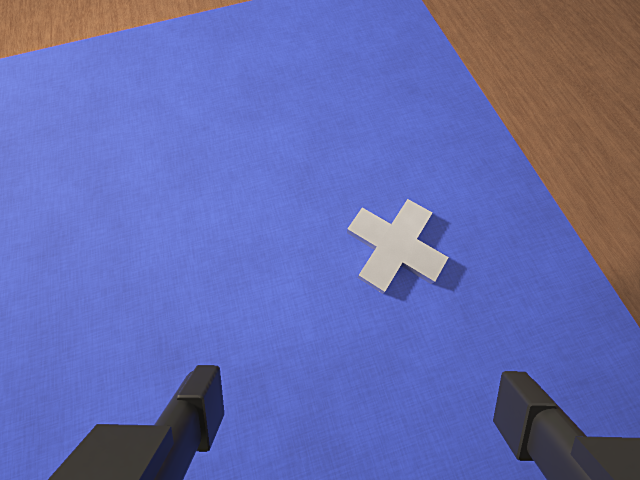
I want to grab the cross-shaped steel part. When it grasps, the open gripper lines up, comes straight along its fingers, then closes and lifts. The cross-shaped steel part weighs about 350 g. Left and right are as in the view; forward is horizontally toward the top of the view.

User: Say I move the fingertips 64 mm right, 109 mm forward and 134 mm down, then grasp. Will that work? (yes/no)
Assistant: no

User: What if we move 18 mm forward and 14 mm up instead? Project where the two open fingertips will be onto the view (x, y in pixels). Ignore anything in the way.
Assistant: (215, 339) and (507, 344)

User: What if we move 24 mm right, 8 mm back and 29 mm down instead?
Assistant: (293, 401) and (520, 406)

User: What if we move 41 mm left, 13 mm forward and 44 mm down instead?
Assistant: (177, 353) and (369, 356)

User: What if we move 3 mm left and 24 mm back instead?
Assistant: (206, 465) and (501, 474)
